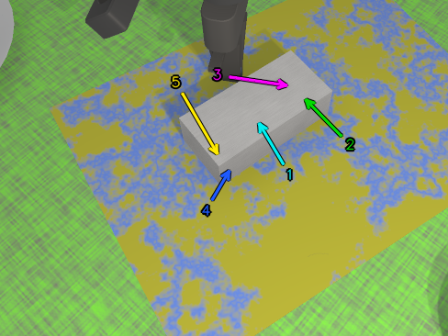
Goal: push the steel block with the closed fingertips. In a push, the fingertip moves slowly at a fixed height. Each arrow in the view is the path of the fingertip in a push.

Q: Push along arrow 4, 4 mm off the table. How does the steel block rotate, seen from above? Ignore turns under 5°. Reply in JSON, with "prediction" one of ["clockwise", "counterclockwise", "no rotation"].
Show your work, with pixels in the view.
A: The push goes from [212, 199] to [228, 171].
In the view, it goes mostly up.
The center of mass is at [257, 115]. Projected to the push's height, it's at [257, 124].
The push's line passes through the center of mass.
Pushing up, through the center of mass, slides it with almost no turn.
Answer: {"prediction": "no rotation"}
